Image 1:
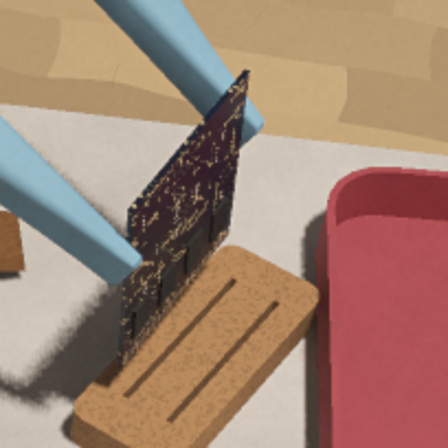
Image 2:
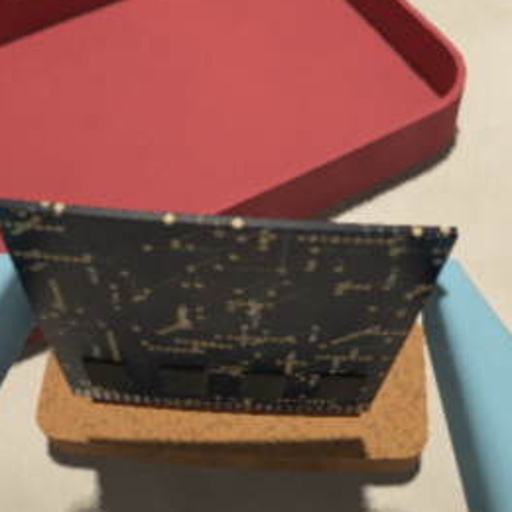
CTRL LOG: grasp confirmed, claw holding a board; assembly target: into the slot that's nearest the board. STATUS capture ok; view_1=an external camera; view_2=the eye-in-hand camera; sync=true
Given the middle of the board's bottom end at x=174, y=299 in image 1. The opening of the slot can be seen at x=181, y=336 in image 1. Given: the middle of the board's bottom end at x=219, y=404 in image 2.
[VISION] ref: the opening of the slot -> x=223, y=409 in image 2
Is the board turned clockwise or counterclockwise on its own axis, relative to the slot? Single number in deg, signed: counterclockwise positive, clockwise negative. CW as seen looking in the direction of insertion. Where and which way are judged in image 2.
2

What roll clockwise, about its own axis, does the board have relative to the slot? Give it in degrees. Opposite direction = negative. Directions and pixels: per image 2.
-2

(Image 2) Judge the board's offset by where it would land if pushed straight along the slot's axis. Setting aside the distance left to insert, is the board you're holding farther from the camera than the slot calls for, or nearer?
Nearer

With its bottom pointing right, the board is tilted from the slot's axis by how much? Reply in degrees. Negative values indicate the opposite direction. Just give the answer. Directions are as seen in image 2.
-5

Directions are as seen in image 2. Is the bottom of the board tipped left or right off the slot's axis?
Left

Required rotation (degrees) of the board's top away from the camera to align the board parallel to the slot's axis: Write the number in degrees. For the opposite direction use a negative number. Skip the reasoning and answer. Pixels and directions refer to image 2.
2

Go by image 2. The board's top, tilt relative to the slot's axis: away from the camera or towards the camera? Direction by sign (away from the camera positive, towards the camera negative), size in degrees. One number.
-2
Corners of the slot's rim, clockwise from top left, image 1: x=231, y=278, x=236, y=281, x=129, y=396, x=123, y=393
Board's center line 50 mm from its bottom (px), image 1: x=185, y=183
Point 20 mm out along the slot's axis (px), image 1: x=189, y=289
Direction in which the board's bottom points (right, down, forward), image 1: [0.02, 0.52, 0.86]
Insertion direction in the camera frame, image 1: [-0.04, 0.58, 0.81]
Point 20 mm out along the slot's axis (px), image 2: x=213, y=375
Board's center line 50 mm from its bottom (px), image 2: x=220, y=289
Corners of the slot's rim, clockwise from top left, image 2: x=95, y=394, x=357, y=409, x=357, y=417, x=93, y=402
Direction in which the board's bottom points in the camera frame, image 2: [-0.09, 0.68, 0.73]
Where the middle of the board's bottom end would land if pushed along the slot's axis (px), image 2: x=226, y=425
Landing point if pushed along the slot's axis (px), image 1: x=168, y=332

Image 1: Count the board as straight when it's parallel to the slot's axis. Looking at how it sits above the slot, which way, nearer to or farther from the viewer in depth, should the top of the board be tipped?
Away from the viewer

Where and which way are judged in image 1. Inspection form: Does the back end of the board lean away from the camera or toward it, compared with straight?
The back end leans 5° toward the camera.
